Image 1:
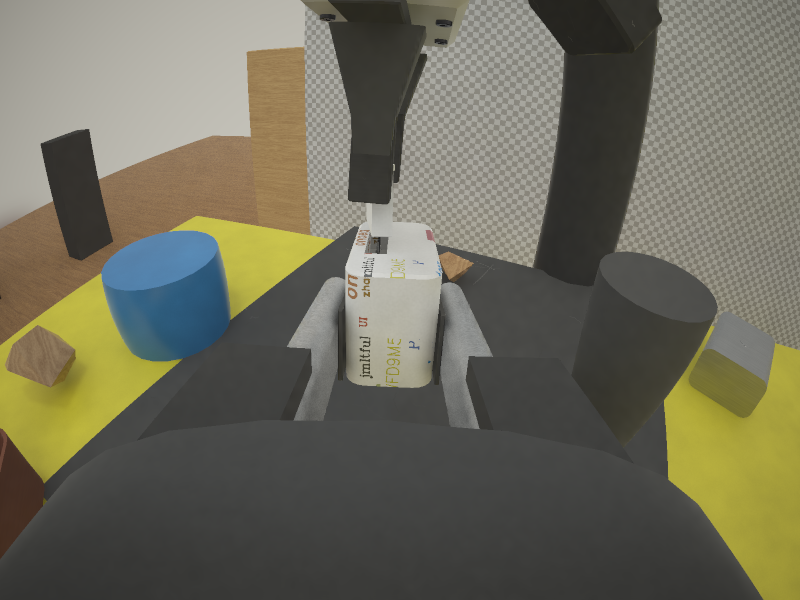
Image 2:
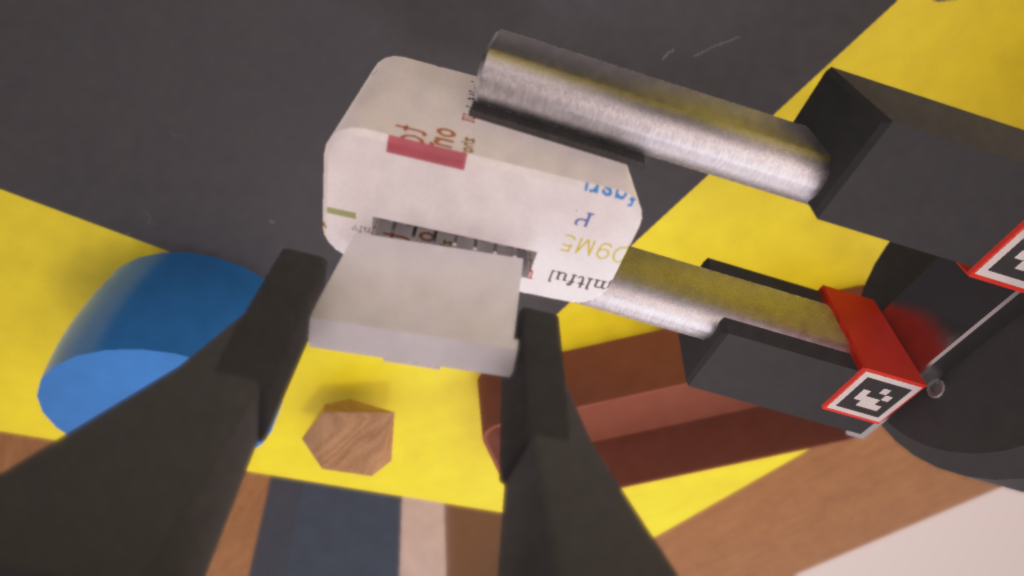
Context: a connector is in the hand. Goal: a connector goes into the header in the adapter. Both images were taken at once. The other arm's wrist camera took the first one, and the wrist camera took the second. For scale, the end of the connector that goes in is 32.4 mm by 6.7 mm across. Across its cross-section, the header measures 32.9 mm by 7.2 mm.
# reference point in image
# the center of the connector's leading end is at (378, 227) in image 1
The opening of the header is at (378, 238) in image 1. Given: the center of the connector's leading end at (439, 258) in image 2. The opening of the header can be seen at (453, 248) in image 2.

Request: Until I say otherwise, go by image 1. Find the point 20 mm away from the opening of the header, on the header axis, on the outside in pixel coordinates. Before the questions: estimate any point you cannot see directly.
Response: (380, 183)

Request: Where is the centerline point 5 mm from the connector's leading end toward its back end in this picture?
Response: (378, 213)

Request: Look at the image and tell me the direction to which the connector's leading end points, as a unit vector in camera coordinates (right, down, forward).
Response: [-0.02, 0.93, 0.36]

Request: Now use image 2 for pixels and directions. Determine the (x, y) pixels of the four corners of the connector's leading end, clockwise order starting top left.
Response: (355, 231), (523, 257), (518, 283), (358, 258)

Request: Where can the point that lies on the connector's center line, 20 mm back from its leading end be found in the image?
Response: (415, 332)

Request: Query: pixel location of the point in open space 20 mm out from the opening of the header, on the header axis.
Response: (442, 318)

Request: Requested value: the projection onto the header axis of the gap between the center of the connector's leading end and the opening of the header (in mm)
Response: 3.5 mm

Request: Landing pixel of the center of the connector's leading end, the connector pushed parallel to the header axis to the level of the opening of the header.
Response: (441, 247)

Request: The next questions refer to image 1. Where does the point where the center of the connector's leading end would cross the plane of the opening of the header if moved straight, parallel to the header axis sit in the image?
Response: (377, 236)

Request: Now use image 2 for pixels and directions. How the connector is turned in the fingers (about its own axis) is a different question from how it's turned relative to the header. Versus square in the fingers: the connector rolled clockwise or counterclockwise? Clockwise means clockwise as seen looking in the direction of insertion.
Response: Counterclockwise

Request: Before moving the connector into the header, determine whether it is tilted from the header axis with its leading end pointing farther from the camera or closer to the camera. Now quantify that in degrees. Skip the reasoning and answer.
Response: Closer, 1°

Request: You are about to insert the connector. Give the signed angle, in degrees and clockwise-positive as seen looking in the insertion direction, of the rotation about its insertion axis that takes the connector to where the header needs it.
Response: +7°
